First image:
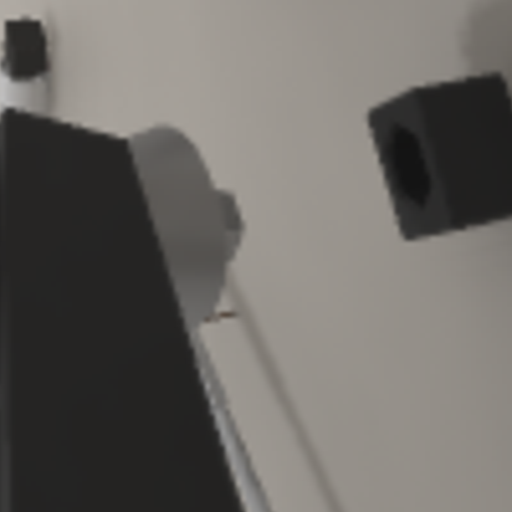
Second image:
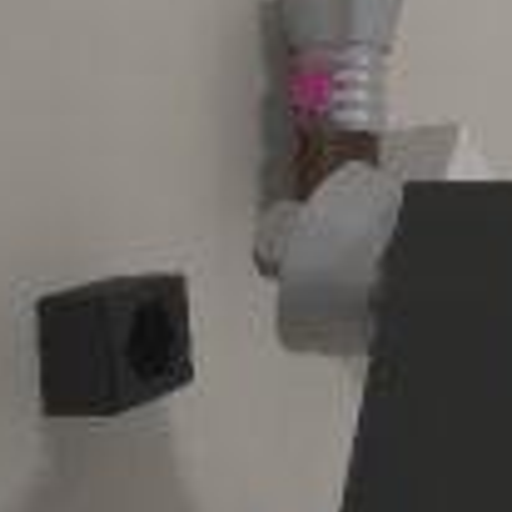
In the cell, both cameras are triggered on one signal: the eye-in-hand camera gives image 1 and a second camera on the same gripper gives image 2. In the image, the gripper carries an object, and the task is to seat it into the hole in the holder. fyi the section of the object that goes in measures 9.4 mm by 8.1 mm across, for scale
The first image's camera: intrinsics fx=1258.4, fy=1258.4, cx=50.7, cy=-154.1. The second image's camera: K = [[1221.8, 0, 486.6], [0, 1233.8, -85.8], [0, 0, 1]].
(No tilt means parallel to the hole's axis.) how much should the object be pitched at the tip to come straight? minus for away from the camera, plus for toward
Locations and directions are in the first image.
+19°
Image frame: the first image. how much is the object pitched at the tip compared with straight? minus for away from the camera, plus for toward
-19°
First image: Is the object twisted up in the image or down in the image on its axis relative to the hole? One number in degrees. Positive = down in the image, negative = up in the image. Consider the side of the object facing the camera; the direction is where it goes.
-15
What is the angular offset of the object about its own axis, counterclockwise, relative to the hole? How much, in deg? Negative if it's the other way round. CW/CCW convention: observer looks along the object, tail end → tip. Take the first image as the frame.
15
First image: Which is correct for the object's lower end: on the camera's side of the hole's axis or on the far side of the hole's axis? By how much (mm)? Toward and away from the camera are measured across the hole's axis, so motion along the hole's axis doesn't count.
12 mm to the far side
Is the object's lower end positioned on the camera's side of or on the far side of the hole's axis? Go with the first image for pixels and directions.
far side
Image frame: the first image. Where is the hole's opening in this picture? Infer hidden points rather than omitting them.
(406, 166)
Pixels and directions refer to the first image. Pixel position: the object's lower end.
(222, 224)
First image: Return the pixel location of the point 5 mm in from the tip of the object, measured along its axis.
(188, 226)
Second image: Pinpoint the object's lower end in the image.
(269, 236)
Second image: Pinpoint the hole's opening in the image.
(153, 340)
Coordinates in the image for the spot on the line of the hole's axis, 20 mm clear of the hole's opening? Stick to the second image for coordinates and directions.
(285, 336)
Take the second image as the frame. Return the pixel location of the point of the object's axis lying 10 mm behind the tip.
(341, 259)
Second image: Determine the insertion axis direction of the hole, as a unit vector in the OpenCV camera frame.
[-0.91, 0.16, 0.38]
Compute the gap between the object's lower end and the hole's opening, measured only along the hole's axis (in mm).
20
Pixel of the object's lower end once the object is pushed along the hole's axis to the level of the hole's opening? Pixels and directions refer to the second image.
(139, 245)
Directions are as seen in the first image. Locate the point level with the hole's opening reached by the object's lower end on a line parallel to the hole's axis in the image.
(370, 193)
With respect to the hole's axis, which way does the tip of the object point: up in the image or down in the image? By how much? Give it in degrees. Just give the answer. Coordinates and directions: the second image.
19° up
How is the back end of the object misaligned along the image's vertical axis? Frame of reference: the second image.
Tilted down
